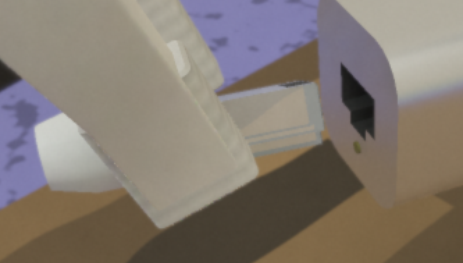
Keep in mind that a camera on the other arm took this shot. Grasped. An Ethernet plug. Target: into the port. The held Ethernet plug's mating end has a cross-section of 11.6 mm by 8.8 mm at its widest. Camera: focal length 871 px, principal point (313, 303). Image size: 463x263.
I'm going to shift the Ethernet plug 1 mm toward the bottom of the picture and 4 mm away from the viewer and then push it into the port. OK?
Not yet. Tilt the Ethernet plug's tail end 4° toward the bottom of the picture and 7° toward the viewer, pivoting on its leading end. Roll it 28° clockwise, as seen from its tail end. Then make that move, and guide it straight in.
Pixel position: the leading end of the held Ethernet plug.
(313, 104)
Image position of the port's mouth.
(357, 100)
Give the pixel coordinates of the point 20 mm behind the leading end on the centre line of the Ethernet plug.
(178, 131)
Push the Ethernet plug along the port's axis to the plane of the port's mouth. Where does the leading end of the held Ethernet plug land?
(364, 89)
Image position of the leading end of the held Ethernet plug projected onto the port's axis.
(307, 114)
